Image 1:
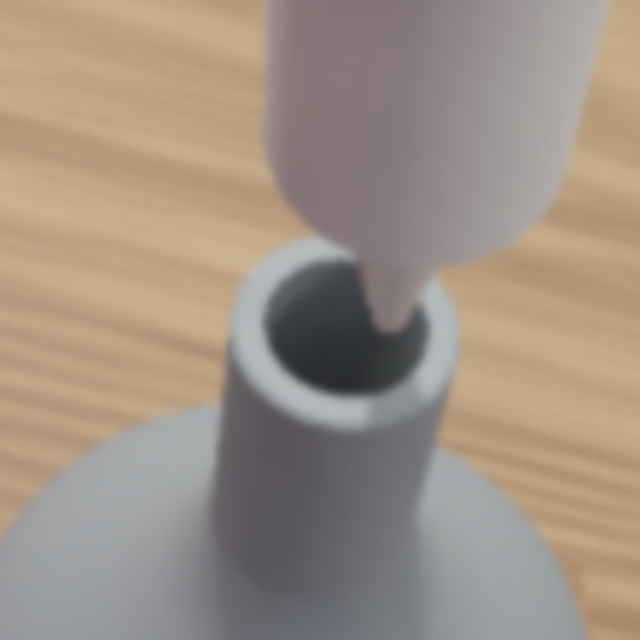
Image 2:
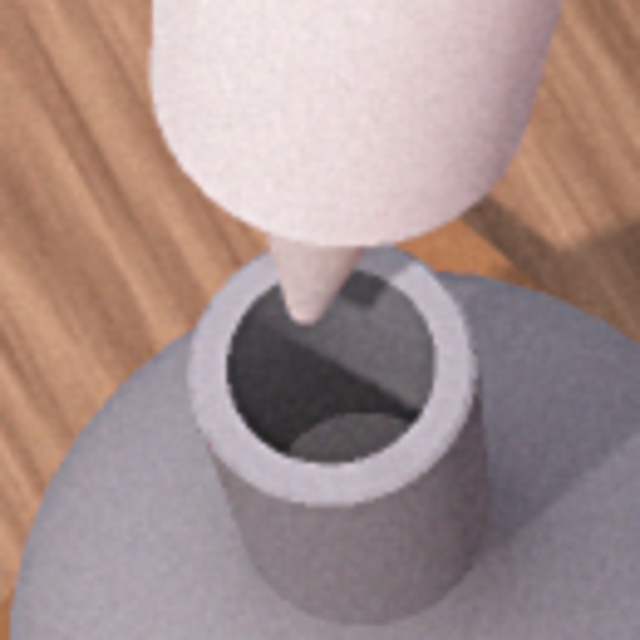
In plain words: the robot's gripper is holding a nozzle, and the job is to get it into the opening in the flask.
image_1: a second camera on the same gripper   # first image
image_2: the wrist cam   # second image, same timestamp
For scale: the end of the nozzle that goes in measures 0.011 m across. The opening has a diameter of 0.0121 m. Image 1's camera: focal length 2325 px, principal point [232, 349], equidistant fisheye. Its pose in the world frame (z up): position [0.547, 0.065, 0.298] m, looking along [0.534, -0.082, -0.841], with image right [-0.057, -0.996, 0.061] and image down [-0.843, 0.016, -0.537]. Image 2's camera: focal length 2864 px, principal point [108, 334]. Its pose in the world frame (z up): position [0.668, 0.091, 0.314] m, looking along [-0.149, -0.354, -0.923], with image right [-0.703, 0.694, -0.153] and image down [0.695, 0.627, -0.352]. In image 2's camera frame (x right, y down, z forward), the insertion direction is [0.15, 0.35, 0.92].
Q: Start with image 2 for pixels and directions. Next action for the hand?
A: Swing the nozzle's top 9 deg to the left, pivoting on its leading end. Shift the nozzle 0.6 mm to the right and 2.8 mm toward the viewer. Then push it straight in.
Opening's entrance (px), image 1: [346, 326]
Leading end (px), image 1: [389, 318]
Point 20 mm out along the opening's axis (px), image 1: [378, 157]
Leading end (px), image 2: [306, 305]
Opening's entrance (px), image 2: [330, 364]
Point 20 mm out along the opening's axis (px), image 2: [299, 230]
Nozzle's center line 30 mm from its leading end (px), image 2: [346, 42]
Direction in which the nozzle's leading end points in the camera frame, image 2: [0.00, 0.41, 0.91]
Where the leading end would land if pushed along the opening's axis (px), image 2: [310, 322]
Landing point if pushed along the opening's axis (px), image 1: [385, 339]
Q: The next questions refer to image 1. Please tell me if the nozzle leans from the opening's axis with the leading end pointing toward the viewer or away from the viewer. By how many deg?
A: Away, 9 deg
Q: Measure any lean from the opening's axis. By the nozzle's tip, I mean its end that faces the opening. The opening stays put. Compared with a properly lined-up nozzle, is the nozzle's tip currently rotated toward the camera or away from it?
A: The tip is rotated 9° away from the camera.
